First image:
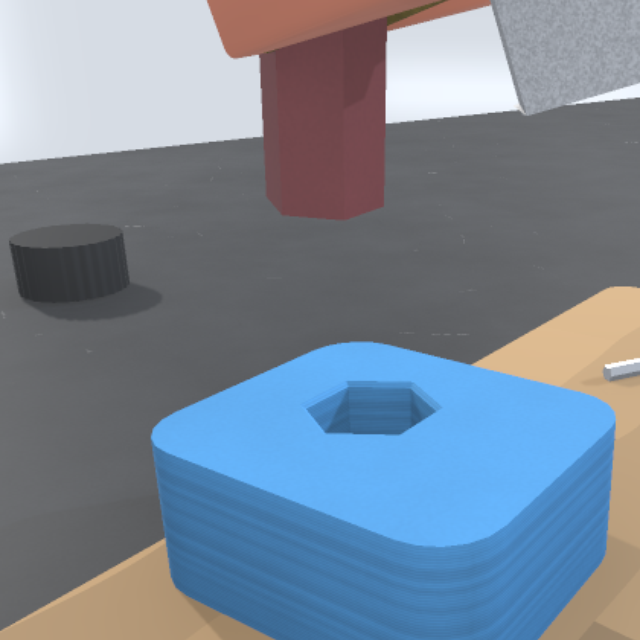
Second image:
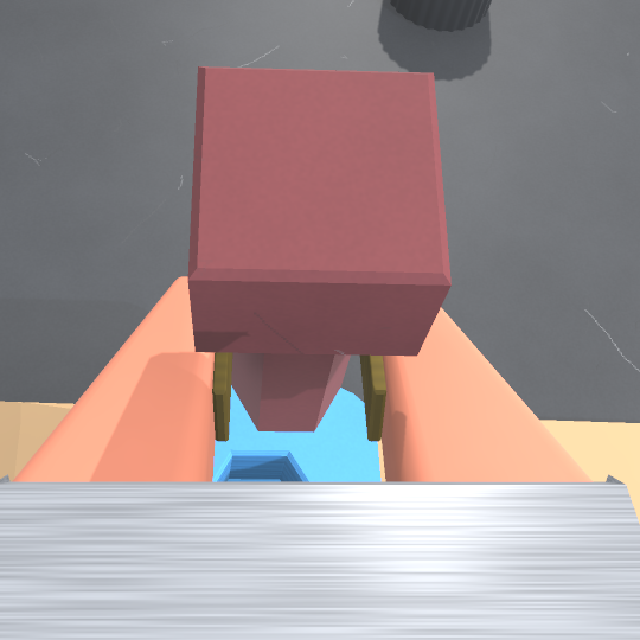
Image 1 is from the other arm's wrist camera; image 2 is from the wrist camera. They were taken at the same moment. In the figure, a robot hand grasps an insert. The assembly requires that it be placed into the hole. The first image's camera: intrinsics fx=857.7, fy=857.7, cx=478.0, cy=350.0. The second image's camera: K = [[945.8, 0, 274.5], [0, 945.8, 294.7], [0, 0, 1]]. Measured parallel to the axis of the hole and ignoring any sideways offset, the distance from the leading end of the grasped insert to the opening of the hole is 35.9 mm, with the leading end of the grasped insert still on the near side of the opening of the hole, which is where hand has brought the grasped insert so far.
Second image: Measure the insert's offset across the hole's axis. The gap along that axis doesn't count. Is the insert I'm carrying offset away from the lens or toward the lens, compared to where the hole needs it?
It's offset away from the lens.
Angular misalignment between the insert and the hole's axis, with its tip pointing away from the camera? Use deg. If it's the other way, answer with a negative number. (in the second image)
+7
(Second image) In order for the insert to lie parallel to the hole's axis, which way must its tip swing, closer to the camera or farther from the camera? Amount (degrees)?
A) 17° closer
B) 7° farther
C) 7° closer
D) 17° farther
C
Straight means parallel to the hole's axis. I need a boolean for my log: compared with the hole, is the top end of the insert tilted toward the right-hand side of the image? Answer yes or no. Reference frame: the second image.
no
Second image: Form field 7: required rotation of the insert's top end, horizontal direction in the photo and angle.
Right, 2°
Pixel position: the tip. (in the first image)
x=325, y=201
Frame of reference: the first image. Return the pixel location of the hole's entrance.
x=371, y=405
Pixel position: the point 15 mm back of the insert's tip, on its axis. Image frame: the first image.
x=323, y=114
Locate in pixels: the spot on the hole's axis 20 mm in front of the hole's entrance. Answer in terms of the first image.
x=367, y=301
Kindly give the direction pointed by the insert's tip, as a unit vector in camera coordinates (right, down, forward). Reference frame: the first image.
[-0.07, 0.89, 0.46]
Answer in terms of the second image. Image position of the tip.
x=286, y=385
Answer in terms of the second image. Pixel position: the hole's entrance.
x=261, y=500
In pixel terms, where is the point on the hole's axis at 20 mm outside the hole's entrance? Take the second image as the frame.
x=269, y=466
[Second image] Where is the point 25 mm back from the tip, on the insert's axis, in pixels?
x=293, y=334
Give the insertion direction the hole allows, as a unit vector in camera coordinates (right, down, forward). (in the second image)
[-0.10, 0.51, 0.85]
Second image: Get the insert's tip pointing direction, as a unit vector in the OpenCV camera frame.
[-0.04, 0.42, 0.91]
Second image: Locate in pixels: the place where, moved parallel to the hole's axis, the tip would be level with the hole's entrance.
x=268, y=455
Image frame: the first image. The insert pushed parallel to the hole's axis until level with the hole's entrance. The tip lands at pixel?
x=335, y=390
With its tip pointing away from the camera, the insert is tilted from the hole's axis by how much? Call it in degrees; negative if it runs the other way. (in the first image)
+7
